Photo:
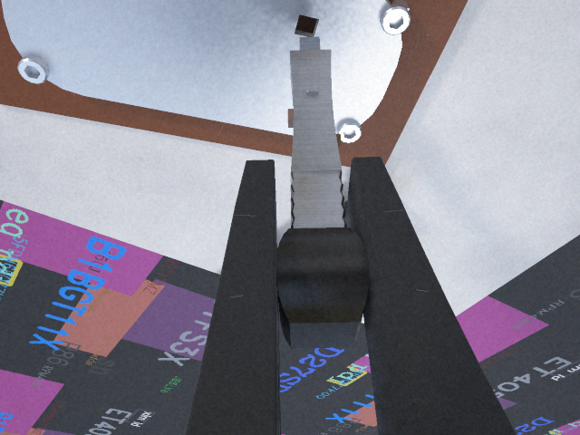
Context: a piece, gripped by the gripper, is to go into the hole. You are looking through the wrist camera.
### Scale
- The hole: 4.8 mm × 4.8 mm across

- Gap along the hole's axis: 7 mm
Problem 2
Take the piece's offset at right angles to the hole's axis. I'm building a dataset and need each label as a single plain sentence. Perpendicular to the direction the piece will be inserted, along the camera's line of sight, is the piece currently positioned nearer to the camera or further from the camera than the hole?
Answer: It is positioned further from the camera.
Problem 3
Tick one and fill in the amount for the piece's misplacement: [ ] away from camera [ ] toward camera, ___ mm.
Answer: Away from camera, 1 mm
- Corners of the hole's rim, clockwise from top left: (299, 14), (319, 19), (313, 38), (294, 33)
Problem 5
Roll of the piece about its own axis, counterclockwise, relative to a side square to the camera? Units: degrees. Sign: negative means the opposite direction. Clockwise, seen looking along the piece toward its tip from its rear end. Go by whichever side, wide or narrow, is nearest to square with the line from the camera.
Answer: -3
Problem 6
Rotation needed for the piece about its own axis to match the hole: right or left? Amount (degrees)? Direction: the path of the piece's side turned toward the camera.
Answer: 16° right
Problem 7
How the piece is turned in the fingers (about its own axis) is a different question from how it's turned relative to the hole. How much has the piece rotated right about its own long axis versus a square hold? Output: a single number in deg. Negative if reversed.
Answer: -1
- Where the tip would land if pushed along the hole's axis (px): (307, 31)
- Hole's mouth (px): (306, 26)
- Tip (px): (309, 45)
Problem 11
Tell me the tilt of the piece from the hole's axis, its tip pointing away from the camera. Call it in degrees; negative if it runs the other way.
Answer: -8
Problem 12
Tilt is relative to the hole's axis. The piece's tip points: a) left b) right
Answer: b
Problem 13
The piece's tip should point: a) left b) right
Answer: a
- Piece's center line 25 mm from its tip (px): (312, 121)
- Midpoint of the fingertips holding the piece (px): (312, 181)
